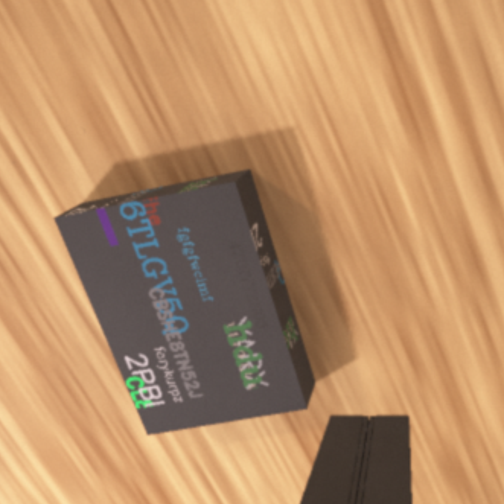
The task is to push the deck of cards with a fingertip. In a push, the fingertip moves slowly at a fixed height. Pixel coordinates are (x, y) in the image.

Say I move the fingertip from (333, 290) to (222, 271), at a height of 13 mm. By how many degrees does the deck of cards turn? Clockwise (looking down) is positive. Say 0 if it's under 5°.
-16
